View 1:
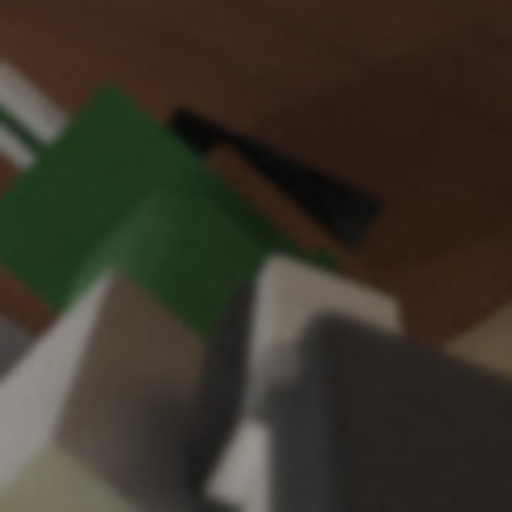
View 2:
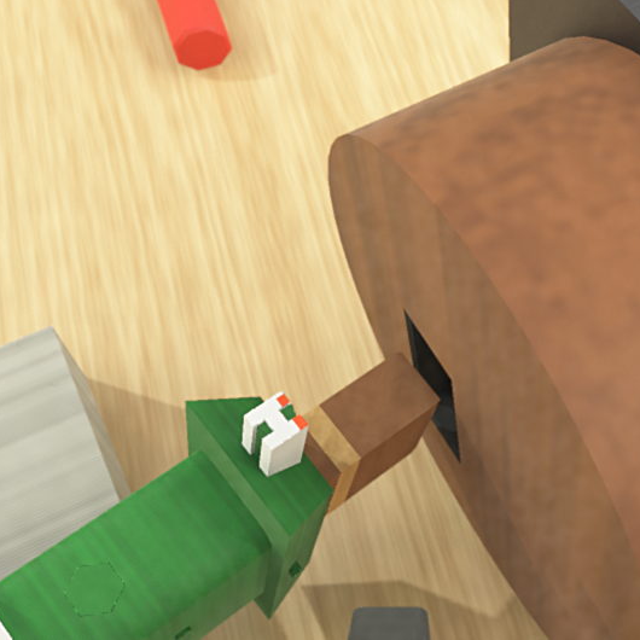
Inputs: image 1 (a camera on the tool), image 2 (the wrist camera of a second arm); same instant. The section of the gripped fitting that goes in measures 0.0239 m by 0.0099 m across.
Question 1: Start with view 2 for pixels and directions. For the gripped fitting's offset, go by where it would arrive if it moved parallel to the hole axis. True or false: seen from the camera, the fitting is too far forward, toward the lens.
False
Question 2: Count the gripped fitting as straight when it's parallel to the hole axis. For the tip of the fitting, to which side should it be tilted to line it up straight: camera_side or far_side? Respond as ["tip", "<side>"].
["tip", "camera_side"]
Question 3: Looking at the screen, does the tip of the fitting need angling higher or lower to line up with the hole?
Lower
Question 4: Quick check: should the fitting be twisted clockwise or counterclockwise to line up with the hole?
counterclockwise
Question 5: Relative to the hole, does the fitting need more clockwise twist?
No.
